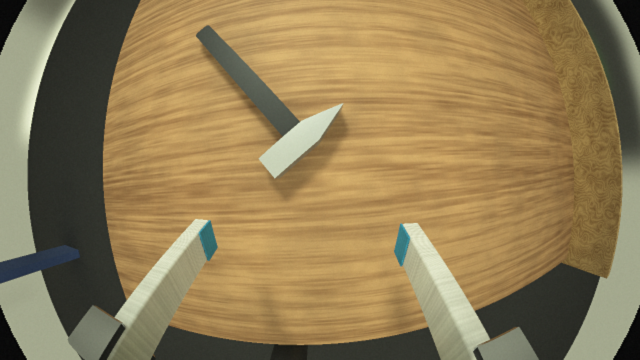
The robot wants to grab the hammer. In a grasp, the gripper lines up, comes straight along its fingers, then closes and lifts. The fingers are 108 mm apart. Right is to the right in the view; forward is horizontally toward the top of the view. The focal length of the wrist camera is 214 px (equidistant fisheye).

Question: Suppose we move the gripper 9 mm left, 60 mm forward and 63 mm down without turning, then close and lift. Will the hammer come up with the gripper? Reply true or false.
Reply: true

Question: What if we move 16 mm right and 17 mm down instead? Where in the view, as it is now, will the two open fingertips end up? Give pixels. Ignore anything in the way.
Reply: [246, 229] and [409, 229]

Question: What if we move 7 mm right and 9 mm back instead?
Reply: [225, 249] and [406, 251]

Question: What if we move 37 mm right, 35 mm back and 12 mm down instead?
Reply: [279, 283] and [434, 276]

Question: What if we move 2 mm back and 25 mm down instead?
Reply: [230, 227] and [384, 230]
